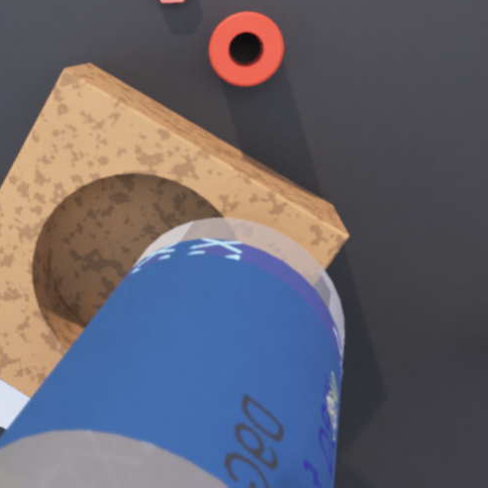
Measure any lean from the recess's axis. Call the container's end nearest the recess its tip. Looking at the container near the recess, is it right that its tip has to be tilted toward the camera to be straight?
No
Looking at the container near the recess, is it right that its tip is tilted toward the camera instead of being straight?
Yes
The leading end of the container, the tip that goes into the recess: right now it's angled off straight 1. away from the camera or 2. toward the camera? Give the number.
2
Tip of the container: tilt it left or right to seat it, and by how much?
Left by 8°
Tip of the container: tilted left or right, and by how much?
Right by 8°
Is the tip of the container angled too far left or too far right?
Too far right
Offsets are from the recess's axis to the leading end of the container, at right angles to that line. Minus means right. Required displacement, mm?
24.1 mm
